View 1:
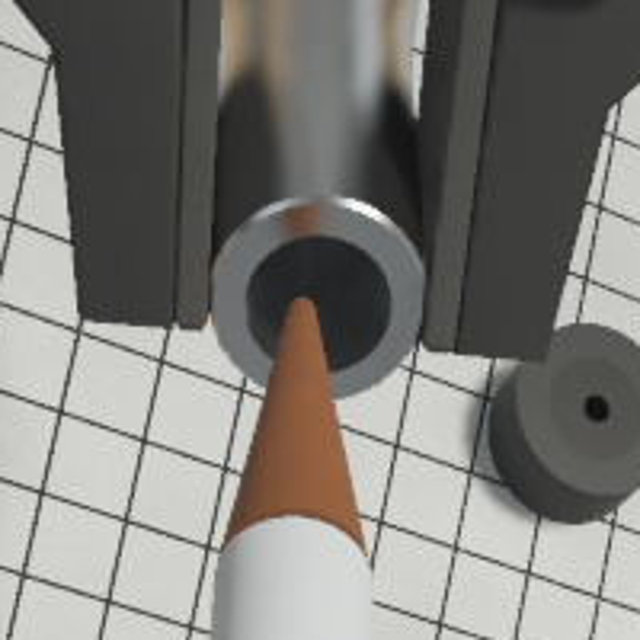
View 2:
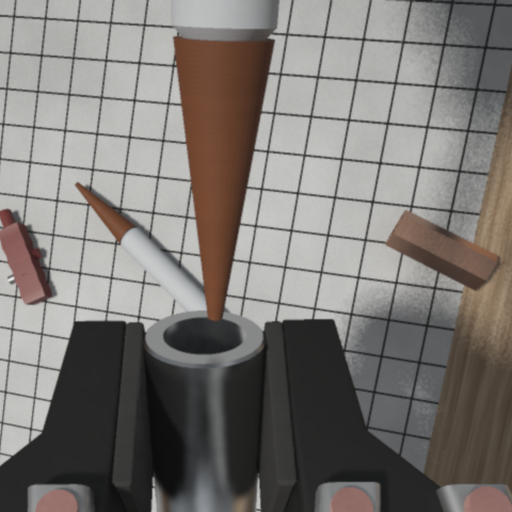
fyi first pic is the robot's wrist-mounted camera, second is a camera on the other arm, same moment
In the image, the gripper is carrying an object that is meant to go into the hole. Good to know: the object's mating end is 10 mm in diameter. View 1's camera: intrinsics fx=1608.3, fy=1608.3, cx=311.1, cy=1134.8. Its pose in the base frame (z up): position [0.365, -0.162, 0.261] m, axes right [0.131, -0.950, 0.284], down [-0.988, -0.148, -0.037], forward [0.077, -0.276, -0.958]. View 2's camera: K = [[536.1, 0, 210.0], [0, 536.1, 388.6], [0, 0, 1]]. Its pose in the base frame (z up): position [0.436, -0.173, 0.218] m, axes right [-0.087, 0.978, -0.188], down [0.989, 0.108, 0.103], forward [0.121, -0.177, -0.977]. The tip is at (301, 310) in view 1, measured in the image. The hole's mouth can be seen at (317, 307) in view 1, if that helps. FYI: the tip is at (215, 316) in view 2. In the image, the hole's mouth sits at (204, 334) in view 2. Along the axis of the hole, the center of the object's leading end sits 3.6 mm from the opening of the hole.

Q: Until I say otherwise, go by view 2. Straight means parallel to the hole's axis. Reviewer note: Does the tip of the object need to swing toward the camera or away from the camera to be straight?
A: The tip needs to swing 3° toward the camera.
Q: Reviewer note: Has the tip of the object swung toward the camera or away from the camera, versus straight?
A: The tip has swung 3° away from the camera.
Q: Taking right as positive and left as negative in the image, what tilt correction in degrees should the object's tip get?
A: 2°
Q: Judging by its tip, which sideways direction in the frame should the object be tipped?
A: Right
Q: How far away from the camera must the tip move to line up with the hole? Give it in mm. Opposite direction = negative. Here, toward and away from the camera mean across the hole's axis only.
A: 2
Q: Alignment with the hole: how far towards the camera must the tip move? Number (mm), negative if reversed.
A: -2
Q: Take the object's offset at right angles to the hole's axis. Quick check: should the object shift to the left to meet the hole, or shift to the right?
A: It should shift to the left.
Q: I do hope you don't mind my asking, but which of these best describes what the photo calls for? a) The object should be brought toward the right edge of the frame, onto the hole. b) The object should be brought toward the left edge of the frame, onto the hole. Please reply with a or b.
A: b
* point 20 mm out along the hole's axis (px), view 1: (320, 481)
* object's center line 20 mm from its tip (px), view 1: (296, 474)
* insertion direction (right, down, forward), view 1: [-0.01, -0.87, 0.49]
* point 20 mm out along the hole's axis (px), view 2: (202, 182)
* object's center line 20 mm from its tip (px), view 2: (220, 154)
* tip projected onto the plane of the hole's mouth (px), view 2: (215, 341)
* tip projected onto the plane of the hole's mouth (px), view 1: (301, 281)
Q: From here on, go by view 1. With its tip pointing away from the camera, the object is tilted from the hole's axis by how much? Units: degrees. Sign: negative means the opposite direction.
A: 4
